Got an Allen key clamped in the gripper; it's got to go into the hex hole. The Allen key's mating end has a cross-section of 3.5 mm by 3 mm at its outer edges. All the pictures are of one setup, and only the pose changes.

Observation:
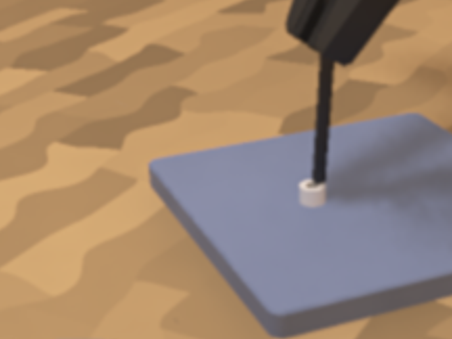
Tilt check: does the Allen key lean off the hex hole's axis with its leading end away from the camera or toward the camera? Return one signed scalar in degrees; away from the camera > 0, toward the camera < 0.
7.7
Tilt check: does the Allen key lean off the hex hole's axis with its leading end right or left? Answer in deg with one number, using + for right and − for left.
-3.3

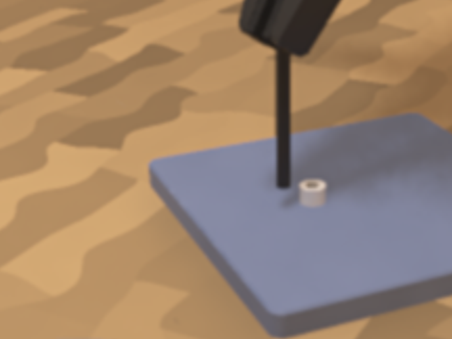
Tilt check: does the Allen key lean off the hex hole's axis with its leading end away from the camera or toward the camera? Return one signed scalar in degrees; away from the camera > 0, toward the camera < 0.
-1.4
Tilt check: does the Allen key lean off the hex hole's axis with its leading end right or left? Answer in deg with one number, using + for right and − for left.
-0.8

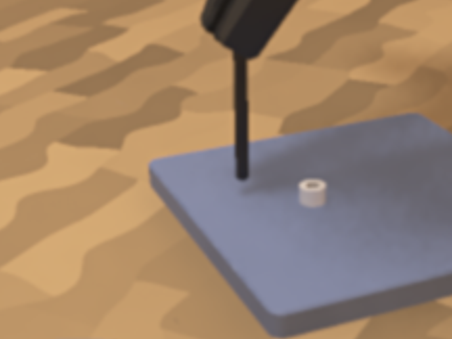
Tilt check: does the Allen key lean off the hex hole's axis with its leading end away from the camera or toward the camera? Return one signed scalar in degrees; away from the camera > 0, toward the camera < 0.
4.6
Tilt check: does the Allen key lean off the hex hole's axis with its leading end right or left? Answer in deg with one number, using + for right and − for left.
-1.9

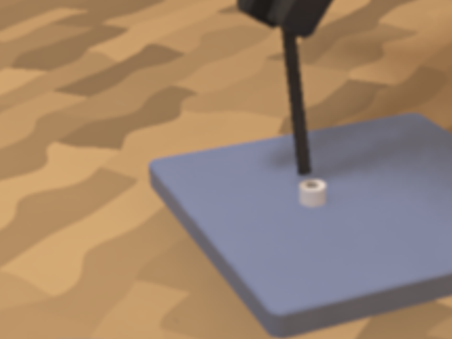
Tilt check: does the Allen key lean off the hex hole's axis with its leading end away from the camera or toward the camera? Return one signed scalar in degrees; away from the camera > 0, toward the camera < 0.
-11.9
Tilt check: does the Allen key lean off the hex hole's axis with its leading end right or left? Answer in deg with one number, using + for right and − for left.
6.2

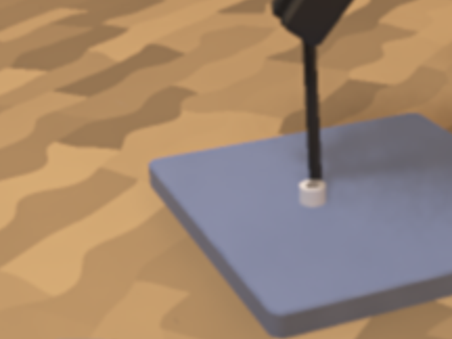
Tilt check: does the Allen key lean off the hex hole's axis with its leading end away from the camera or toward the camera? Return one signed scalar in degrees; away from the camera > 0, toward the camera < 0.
-14.7
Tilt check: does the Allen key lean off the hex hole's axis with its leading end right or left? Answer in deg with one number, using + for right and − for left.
2.7

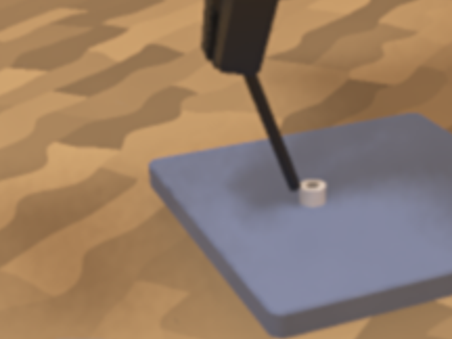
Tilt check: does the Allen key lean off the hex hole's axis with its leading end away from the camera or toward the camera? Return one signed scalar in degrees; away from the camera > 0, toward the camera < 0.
6.5
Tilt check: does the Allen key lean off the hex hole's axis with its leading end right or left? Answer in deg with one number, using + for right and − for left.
18.8

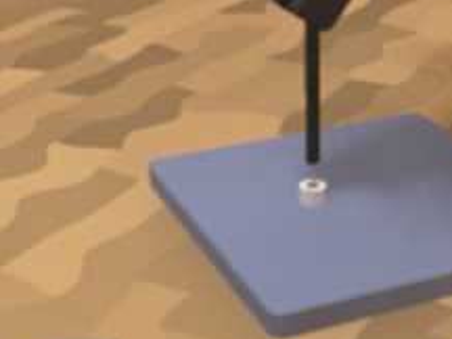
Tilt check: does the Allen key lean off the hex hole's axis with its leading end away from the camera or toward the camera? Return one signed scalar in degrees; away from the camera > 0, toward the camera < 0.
0.0
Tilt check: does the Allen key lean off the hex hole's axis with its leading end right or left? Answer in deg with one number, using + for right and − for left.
0.0

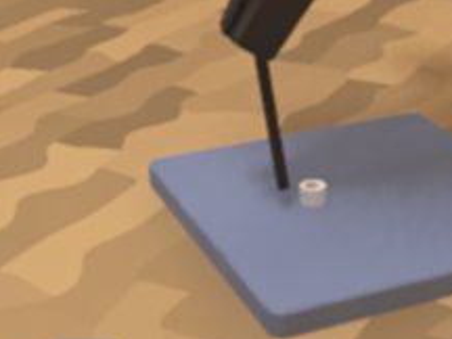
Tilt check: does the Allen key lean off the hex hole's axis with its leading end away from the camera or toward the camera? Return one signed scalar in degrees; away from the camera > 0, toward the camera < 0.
-3.1
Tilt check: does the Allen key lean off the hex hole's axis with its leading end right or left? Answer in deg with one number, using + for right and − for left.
8.4
